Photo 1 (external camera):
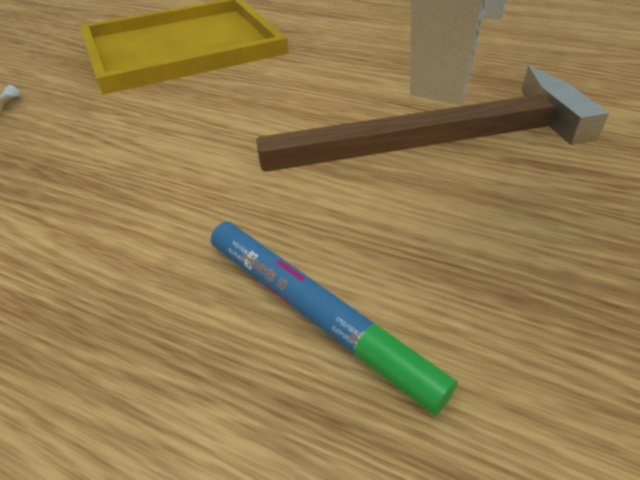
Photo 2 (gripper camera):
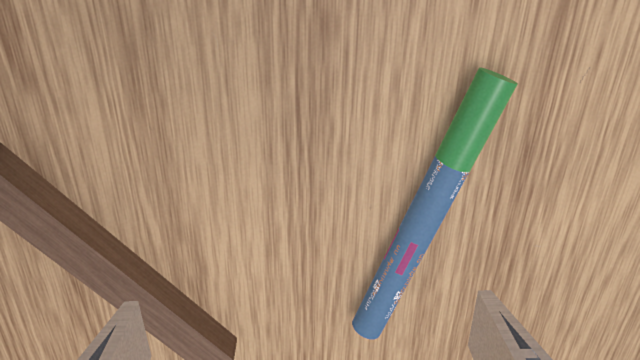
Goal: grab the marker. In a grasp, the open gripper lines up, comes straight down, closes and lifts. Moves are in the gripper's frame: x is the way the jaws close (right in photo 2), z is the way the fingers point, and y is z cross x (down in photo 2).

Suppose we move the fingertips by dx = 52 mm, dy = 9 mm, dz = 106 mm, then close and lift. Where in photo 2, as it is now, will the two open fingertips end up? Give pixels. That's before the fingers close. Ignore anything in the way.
(343, 158) and (509, 155)

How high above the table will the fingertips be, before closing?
4 mm

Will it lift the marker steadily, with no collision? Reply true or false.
true
